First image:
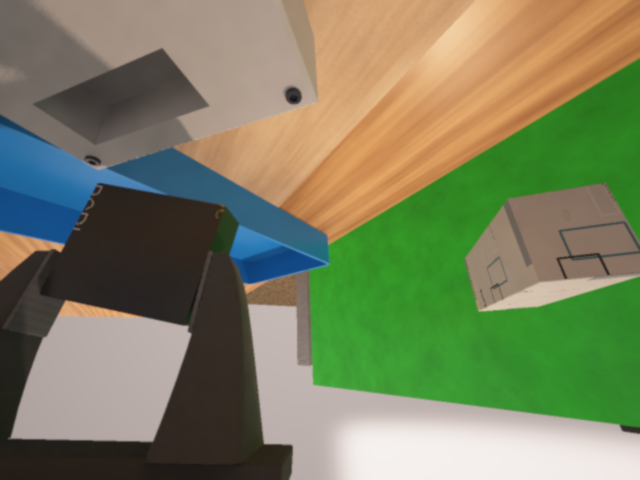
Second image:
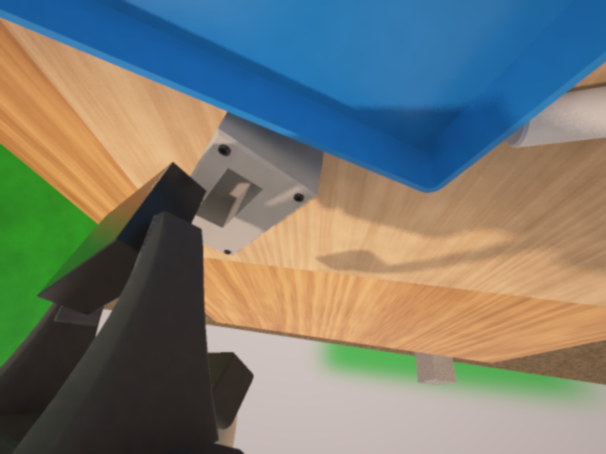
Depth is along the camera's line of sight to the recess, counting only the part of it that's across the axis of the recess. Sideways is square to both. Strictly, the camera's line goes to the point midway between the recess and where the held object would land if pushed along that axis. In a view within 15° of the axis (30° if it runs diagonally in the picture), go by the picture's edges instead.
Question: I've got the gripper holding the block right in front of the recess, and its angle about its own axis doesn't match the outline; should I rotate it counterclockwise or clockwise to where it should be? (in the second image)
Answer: Rotate it 17° counterclockwise.
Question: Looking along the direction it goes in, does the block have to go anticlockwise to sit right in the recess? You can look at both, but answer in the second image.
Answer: Yes
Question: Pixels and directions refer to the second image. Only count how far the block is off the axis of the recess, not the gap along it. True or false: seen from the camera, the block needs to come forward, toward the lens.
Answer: False
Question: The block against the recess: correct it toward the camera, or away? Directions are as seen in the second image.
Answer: away
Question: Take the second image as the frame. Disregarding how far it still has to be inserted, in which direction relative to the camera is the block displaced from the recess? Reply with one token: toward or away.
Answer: toward
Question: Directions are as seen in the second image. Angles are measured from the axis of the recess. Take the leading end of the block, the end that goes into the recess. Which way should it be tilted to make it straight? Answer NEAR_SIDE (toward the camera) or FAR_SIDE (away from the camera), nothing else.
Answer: NEAR_SIDE
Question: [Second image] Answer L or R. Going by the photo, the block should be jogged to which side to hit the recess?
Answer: R
